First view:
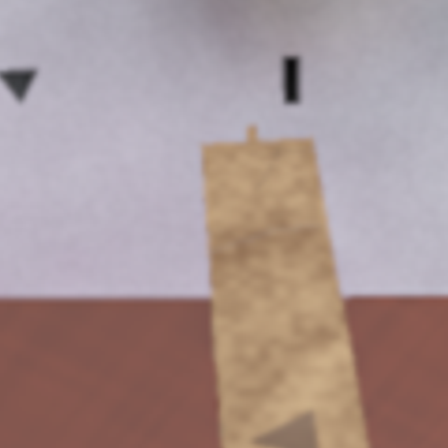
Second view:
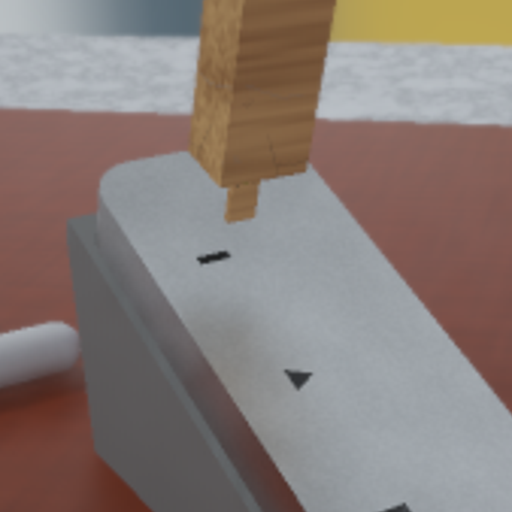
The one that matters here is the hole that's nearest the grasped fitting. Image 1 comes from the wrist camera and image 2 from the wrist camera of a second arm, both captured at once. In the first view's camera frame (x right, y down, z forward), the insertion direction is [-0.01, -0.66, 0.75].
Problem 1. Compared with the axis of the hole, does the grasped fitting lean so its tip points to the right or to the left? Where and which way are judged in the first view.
left

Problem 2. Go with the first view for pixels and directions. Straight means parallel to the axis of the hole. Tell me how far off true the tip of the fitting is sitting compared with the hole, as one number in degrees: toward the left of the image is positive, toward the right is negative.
5°

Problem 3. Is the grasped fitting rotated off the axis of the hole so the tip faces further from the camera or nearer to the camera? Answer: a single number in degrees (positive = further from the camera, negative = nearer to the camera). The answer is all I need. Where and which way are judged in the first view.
-1

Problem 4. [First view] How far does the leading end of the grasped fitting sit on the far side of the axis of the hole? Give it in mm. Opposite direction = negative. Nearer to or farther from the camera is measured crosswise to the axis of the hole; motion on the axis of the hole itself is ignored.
1.2

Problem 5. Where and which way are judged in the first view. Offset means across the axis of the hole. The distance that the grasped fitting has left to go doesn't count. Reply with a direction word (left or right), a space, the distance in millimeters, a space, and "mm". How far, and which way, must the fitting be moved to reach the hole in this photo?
right 3.7 mm
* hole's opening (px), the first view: (291, 81)
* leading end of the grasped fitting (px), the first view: (252, 145)
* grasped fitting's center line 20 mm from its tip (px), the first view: (267, 272)
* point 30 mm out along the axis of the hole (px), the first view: (290, 252)
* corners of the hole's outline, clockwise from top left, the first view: (283, 57), (299, 57), (299, 104), (284, 104)
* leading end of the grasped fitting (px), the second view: (239, 219)
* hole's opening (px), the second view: (214, 257)
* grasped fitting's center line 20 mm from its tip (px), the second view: (255, 103)
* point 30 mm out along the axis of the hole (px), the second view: (238, 100)
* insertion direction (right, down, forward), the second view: [-0.22, 0.68, 0.70]
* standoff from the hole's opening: 10.8 mm
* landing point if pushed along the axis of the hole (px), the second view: (230, 271)
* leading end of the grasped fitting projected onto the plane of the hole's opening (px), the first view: (254, 90)
